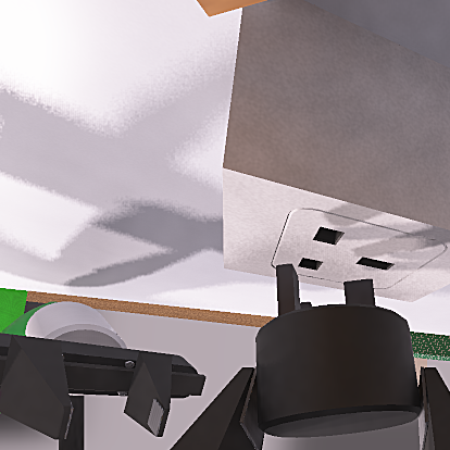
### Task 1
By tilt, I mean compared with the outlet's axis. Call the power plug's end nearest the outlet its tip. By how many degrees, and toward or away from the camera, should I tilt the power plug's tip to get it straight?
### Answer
11 degrees, toward the camera.
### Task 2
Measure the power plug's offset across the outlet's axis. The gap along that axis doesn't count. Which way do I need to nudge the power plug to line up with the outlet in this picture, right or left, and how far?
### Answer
Right, 4.8 mm
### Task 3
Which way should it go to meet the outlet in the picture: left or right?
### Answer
Right
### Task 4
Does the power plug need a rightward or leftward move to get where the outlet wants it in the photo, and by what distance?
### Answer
Rightward, 4.8 mm
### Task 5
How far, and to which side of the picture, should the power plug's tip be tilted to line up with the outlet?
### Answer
9° to the right
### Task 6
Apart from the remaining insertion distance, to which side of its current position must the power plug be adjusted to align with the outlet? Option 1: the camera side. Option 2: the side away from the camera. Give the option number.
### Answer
2
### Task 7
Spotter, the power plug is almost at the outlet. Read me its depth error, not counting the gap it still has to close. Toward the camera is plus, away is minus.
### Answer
+1.3 mm
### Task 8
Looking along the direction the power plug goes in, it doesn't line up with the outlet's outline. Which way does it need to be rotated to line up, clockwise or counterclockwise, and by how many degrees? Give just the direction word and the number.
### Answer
clockwise 23
